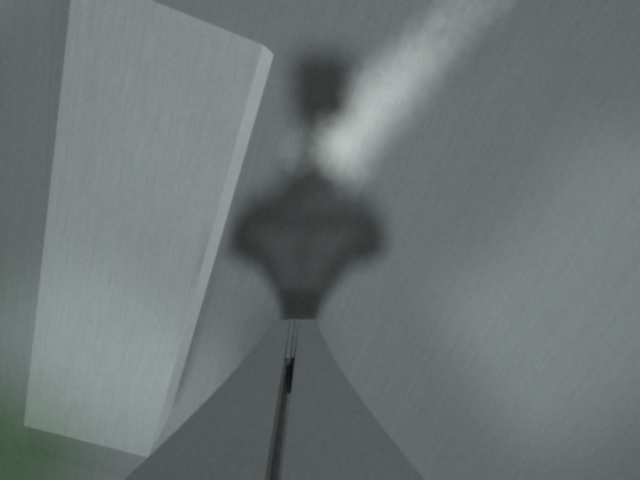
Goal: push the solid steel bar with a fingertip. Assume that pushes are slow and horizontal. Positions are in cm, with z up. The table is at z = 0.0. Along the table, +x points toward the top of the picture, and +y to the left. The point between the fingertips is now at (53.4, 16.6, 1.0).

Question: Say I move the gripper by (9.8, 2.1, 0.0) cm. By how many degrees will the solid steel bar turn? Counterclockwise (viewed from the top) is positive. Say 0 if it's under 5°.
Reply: 15
